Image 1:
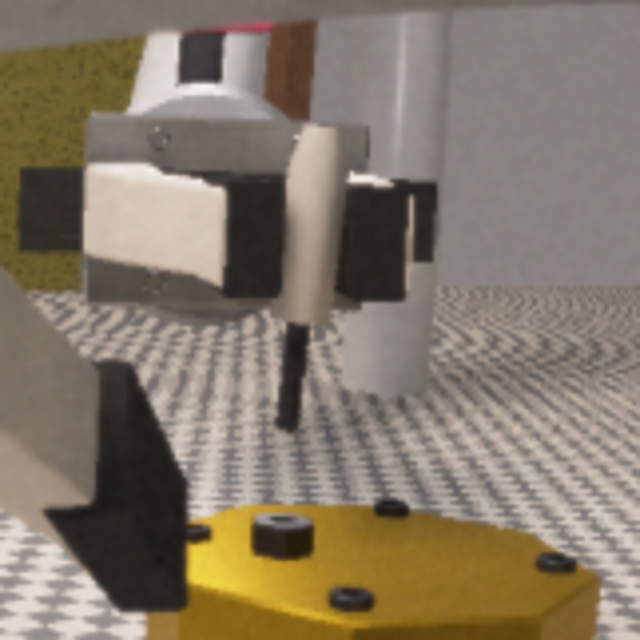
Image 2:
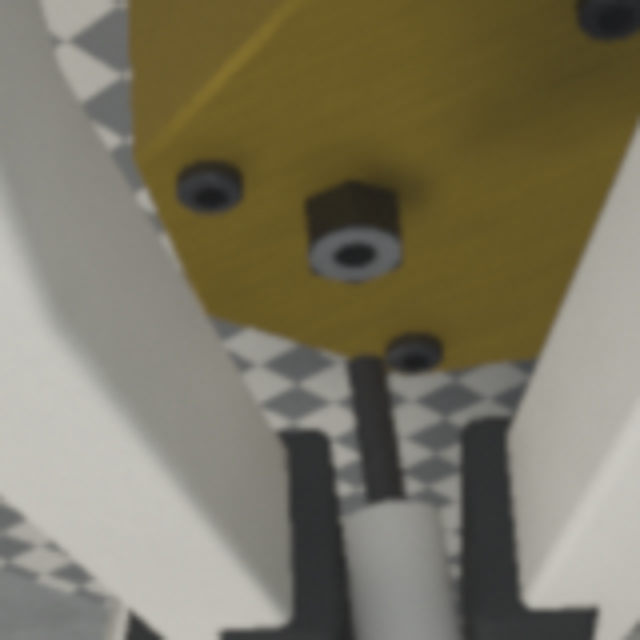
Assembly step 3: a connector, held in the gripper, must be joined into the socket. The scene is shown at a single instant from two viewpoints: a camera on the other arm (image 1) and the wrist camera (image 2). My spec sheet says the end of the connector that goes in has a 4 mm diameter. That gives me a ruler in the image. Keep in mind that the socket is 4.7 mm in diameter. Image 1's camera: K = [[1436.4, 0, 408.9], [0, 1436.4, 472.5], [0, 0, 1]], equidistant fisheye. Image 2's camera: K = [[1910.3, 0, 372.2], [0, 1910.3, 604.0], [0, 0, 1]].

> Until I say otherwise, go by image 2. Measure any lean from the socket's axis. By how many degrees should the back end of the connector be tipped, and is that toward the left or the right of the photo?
3°, toward the left.
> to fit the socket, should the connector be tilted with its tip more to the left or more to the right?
right
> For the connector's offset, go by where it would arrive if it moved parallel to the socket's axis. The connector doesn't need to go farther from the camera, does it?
Yes, it does.
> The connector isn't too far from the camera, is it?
No, it isn't.
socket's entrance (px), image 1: (283, 519)
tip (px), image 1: (286, 430)
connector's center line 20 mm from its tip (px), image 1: (301, 308)
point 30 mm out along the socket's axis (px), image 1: (295, 335)
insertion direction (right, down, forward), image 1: [-0.08, 0.98, 0.20]
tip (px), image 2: (365, 360)
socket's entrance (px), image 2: (355, 255)
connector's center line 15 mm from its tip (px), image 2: (386, 496)
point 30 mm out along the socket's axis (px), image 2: (379, 518)
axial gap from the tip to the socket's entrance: 14.1 mm
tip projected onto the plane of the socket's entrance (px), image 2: (354, 239)
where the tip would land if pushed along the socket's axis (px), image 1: (280, 515)
